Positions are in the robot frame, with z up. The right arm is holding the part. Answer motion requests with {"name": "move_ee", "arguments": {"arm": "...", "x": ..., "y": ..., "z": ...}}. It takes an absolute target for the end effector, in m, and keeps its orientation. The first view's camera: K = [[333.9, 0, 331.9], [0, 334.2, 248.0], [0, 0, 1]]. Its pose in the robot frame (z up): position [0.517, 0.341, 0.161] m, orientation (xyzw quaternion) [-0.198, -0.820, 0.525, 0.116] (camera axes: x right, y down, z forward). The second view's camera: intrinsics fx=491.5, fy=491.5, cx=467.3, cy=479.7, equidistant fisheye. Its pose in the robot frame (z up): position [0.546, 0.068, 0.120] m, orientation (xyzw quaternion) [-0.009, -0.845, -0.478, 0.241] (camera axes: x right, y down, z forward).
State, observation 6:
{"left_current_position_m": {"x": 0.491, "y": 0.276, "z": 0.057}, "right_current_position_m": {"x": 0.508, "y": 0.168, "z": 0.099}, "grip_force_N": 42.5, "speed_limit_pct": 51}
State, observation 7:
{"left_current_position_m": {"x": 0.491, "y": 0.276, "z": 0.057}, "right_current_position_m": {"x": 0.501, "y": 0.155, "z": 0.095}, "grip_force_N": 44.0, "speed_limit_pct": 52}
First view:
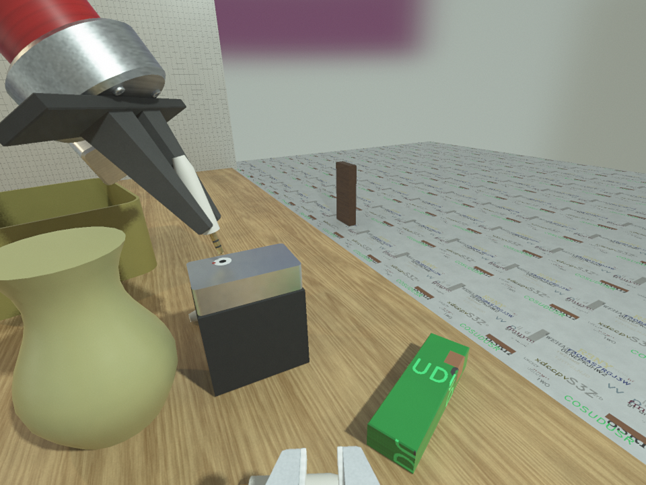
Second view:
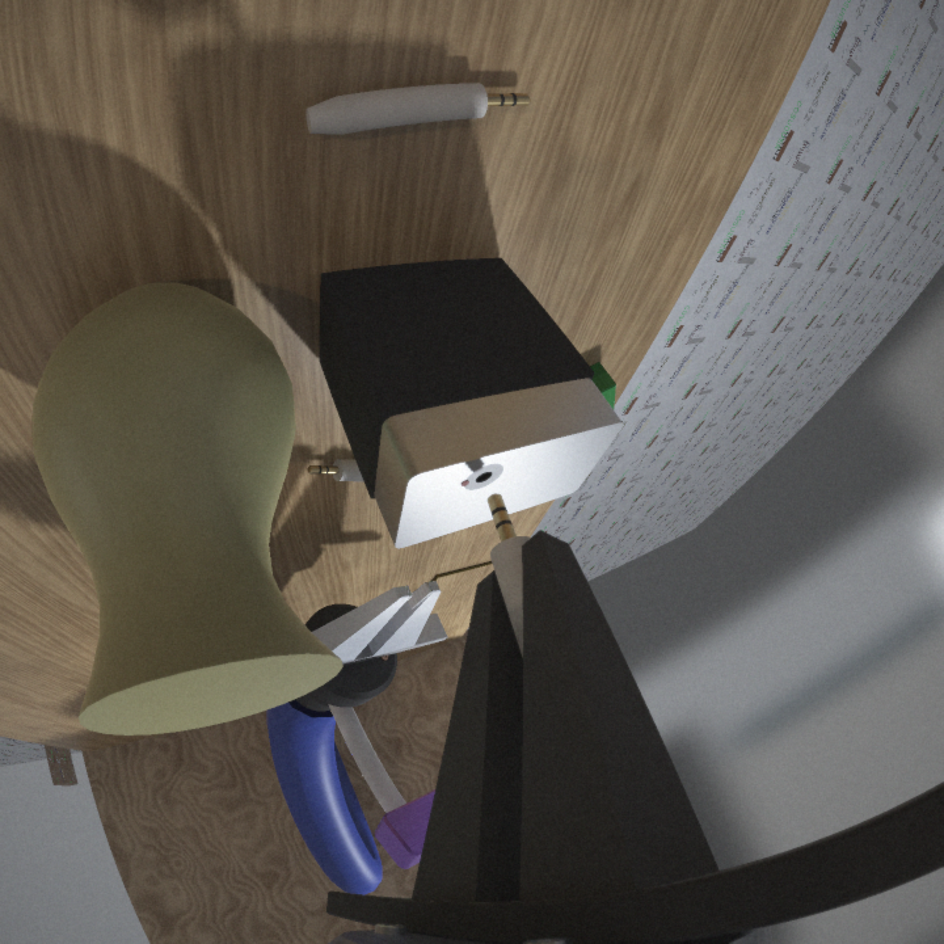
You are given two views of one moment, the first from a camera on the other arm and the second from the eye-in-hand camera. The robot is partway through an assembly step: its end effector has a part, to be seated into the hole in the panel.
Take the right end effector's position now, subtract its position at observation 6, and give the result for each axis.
{"x": -0.007, "y": -0.013, "z": -0.004}

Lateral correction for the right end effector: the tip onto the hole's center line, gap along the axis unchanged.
{"name": "move_ee", "arguments": {"arm": "right", "x": 0.501, "y": 0.155, "z": 0.095}}
